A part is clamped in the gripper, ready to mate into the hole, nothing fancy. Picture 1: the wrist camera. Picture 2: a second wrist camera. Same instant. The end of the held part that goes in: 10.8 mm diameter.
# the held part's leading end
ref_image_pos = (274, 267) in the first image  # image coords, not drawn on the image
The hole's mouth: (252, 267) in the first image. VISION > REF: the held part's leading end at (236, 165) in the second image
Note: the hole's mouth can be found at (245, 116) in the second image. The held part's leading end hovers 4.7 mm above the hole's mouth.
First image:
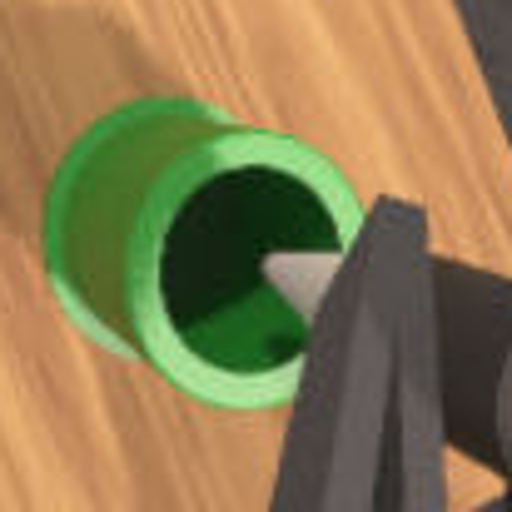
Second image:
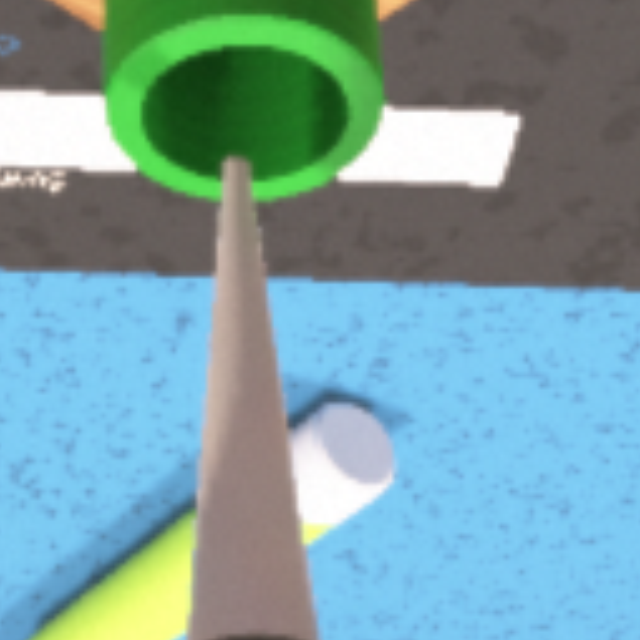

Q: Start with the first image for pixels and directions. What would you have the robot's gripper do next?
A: It's lined up and straight, so slide it straight in.

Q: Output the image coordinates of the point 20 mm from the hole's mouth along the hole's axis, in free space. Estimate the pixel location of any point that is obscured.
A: (300, 290)

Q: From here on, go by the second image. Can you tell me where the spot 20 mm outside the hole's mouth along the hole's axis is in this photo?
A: (251, 304)

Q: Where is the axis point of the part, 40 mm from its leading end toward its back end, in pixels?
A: (250, 569)

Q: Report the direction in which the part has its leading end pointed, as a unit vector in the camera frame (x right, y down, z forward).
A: [-0.05, -0.90, 0.44]

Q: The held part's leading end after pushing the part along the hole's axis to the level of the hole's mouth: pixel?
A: (234, 123)

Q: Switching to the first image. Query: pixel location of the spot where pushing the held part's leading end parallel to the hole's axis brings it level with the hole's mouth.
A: (264, 262)

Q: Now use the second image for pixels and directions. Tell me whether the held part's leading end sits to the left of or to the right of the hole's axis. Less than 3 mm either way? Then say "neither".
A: neither

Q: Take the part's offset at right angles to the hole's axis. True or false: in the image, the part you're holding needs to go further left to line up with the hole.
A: False
